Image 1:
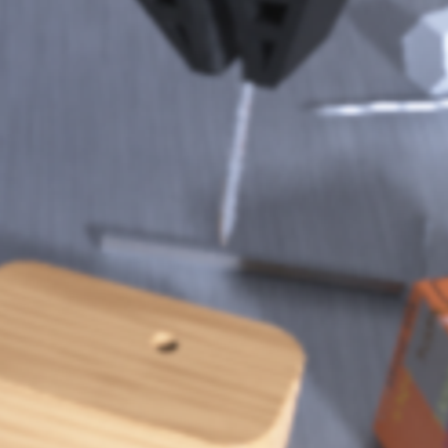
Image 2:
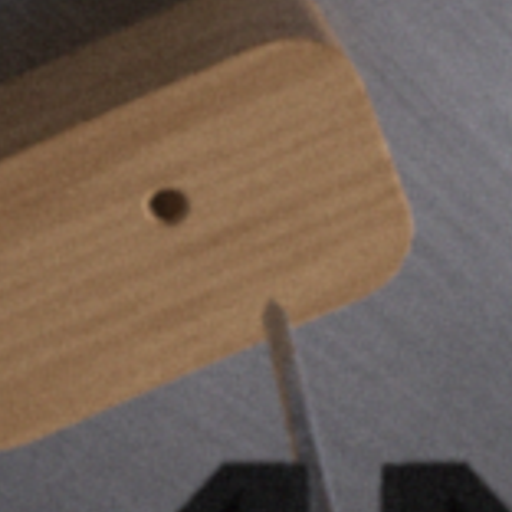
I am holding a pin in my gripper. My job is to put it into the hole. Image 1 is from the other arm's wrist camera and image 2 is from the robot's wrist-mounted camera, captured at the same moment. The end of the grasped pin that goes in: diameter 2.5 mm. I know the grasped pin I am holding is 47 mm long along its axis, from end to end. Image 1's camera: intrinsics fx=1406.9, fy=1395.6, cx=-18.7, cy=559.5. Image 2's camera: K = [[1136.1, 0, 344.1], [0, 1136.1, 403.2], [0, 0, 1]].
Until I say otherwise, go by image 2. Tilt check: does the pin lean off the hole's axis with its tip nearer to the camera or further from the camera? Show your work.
If it were straight, the pin would be seen about 33° from end-on
It's seen about 29° from end-on
Its rear end leans 33 - 29 = 4° nearer to the camera, so its tip points further from the camera
=> Further

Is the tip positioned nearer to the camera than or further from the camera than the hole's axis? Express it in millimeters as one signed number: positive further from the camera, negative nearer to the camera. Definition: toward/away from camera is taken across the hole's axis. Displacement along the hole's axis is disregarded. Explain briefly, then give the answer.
Image 2: tip at x=271, y=299, hole at x=166, y=207
Image 1: tip at x=222, y=244, hole at x=165, y=342
Let g be the gap along the axis, d the offset away from image 2's camera, and s the offset to the right in image 2
s ≈ 8.4 mm
In image 2 it looks 10.4 mm out along the axis: 0.47 g + 0.88 d - 0.06 s = 10.4
In image 1 it looks 18.3 mm out along the axis: 0.75 g - 0.59 d - 0.3 s = 18.3
Solving: g = 26.4 mm, d = -1.7 mm
=> -1.7

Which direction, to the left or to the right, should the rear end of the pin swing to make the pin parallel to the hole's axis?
Right
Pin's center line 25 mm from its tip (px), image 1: x=241, y=116
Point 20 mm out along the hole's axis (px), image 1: x=174, y=261
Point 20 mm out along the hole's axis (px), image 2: x=184, y=297
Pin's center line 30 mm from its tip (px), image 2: x=313, y=485
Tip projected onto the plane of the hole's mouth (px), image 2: x=233, y=178
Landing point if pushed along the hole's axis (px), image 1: x=206, y=355
